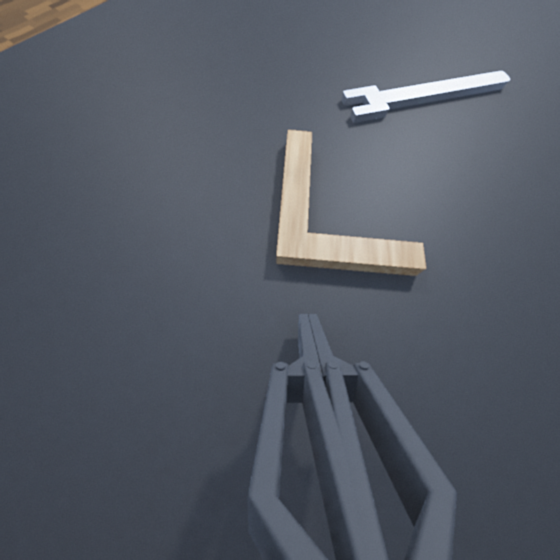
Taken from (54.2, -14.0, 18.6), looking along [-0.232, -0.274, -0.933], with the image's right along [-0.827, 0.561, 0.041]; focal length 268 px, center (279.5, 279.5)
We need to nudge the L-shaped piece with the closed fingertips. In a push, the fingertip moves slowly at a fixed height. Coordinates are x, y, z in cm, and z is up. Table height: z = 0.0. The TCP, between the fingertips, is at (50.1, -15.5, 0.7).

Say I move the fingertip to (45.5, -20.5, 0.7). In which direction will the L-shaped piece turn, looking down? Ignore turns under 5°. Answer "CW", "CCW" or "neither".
neither

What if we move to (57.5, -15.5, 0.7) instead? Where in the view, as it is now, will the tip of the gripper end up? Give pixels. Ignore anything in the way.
(209, 392)

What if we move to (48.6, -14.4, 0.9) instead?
(334, 326)
